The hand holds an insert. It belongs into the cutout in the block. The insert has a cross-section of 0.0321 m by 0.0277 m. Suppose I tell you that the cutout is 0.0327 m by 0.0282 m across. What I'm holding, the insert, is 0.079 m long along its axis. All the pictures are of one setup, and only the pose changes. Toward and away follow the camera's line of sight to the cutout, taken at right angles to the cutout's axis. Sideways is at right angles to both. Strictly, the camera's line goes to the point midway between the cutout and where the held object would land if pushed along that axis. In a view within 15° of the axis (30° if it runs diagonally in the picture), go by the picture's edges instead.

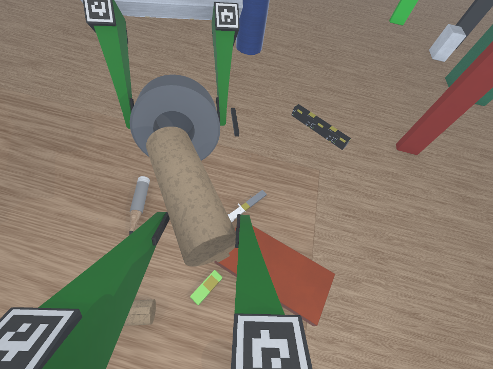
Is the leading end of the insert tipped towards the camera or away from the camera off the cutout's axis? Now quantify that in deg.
Towards, 11 deg
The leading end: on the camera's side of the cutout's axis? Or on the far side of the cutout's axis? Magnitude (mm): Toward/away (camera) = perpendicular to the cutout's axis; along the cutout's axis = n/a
Far side, 1.4 mm
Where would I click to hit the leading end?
(168, 144)
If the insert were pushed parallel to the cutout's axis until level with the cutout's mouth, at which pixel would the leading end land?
(170, 131)

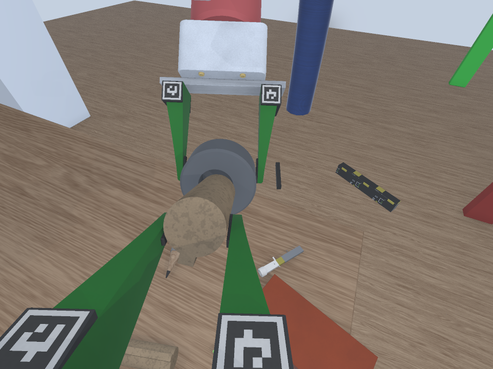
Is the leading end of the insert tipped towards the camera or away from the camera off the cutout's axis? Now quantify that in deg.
Away, 16 deg
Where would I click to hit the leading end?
(217, 192)
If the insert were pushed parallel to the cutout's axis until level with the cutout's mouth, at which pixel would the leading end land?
(218, 185)

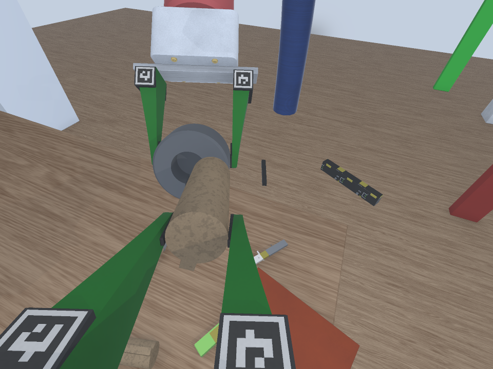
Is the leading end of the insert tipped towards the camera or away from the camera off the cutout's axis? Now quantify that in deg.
Away, 2 deg
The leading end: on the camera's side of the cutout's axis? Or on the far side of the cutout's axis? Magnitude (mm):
Camera's side, 10.0 mm
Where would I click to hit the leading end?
(211, 174)
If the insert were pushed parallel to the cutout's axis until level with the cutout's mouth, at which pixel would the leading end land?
(213, 166)

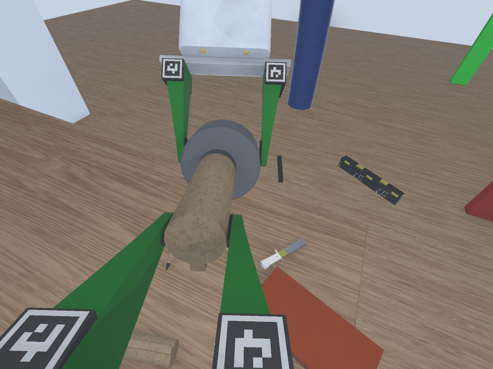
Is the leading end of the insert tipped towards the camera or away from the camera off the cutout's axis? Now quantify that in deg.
0 deg
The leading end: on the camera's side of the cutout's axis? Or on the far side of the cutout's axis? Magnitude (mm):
0.0 mm
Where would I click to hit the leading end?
(216, 171)
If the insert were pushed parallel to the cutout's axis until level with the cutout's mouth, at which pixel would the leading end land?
(217, 166)

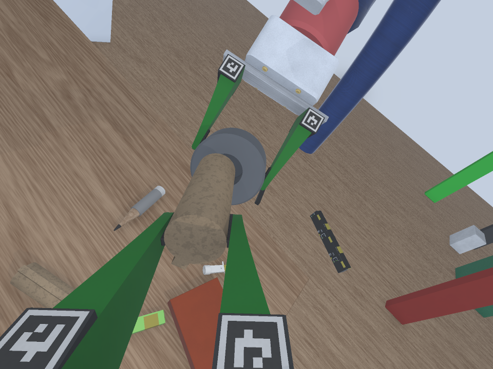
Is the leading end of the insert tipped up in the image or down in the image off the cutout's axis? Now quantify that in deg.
Up, 4 deg
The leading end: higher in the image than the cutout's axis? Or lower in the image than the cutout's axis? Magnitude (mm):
Higher, 5.0 mm
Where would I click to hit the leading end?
(216, 171)
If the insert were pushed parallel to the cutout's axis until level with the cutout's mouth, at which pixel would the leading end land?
(221, 164)

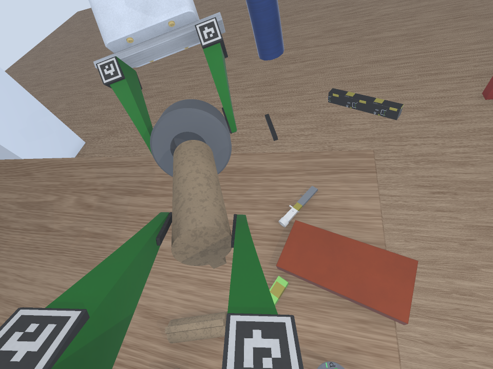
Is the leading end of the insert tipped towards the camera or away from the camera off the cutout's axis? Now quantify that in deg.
Towards, 4 deg
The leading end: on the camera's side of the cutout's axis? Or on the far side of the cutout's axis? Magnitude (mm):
Camera's side, 2.8 mm
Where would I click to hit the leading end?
(193, 157)
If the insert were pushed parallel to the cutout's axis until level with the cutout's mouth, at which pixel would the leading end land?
(195, 147)
